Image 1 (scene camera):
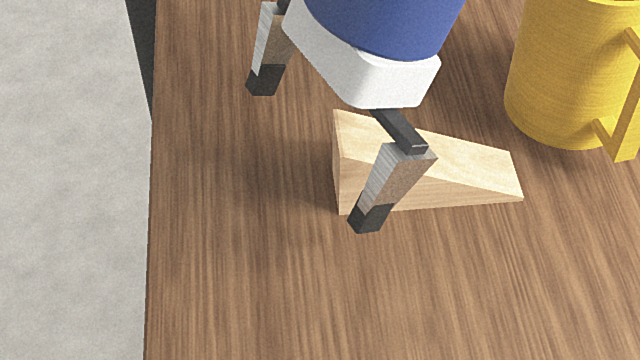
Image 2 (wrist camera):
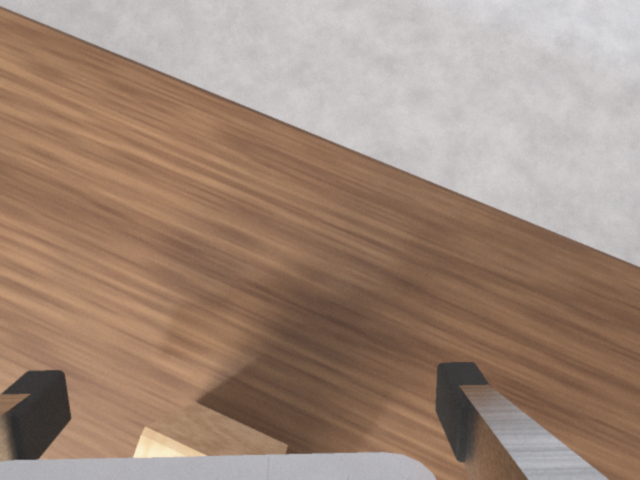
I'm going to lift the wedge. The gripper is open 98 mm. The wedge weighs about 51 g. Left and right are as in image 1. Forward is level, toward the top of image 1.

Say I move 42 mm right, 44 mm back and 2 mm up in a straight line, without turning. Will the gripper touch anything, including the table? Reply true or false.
true
